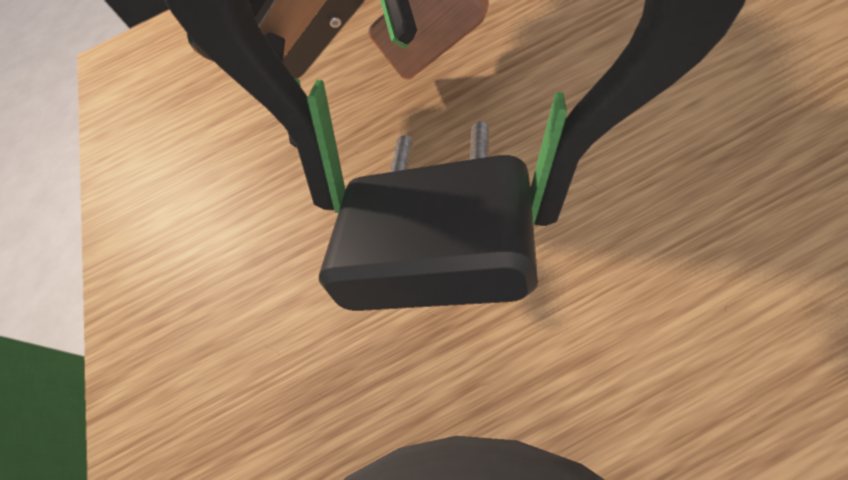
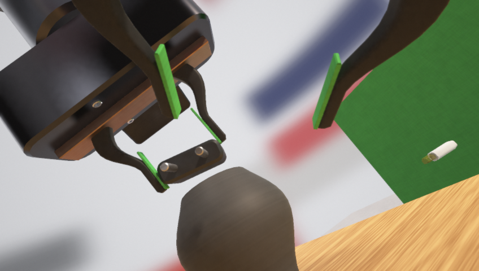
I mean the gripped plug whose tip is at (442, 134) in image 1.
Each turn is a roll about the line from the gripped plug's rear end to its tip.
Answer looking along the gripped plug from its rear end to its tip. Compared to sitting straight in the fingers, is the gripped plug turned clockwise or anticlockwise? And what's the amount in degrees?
anticlockwise, 16 deg
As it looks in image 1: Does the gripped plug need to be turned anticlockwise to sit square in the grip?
no
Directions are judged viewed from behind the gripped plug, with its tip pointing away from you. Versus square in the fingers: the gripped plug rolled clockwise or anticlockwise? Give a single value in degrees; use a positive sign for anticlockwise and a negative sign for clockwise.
16
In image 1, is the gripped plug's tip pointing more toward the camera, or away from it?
away
